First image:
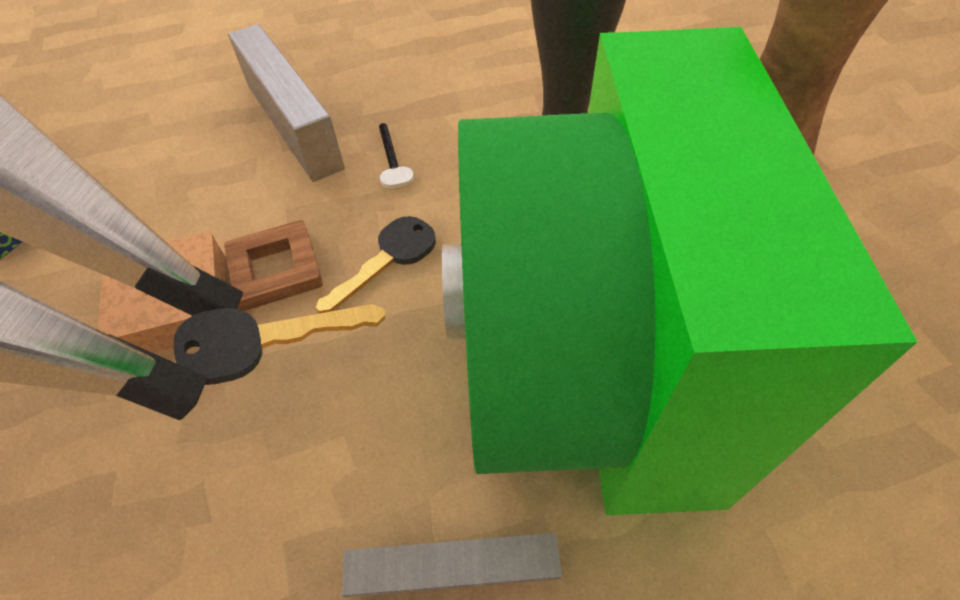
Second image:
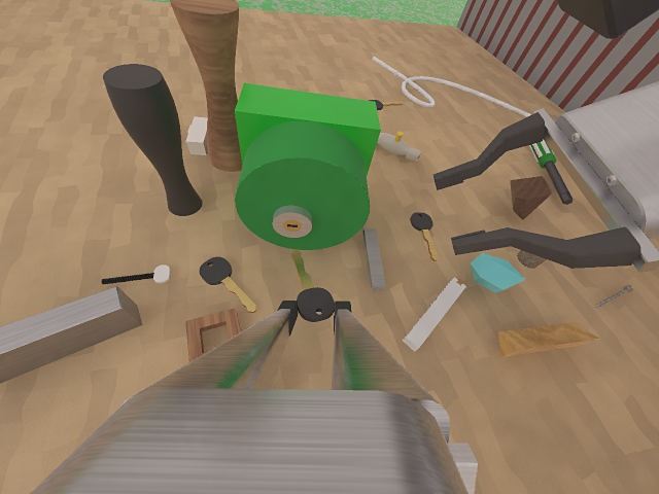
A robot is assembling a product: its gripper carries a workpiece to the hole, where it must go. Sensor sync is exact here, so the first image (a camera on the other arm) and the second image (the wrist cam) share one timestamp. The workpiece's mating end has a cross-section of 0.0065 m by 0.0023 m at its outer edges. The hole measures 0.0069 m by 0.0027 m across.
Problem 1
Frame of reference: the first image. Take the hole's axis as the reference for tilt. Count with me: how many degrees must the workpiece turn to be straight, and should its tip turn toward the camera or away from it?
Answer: 20 degrees, toward the camera.
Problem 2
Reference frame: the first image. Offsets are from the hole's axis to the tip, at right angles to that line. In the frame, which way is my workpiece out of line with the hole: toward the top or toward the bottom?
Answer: bottom
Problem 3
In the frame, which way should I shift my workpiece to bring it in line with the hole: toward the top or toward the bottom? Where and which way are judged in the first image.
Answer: top
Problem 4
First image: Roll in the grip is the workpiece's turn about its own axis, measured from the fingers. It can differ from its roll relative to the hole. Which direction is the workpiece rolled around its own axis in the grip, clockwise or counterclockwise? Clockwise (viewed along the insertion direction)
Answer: clockwise
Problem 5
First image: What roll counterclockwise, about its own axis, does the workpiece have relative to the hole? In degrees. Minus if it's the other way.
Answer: -2
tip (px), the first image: (384, 313)
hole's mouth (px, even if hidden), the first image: (445, 292)
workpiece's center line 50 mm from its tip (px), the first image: (192, 350)
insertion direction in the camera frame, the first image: [1.00, -0.05, 0.00]
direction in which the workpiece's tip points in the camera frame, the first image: [0.92, -0.18, 0.34]
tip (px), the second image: (295, 251)
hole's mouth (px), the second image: (292, 225)
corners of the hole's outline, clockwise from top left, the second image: (287, 224), (297, 225), (297, 227), (287, 226)
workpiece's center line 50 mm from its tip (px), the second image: (319, 313)
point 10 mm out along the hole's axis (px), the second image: (291, 237)
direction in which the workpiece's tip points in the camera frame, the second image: [-0.36, -0.67, 0.65]
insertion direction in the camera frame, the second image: [-0.03, -0.82, 0.57]
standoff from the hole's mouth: 17.7 mm
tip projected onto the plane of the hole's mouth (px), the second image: (296, 230)
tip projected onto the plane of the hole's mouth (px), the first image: (446, 310)
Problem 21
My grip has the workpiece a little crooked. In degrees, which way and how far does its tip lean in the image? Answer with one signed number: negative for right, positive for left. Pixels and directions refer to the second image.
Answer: 18°
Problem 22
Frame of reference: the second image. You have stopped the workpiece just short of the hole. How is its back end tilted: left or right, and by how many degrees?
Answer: Right, 18°
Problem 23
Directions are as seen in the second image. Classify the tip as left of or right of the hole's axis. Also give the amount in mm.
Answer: right, 3.1 mm
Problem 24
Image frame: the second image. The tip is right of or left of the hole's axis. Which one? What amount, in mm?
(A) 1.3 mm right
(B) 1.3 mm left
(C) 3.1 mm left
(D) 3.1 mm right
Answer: D
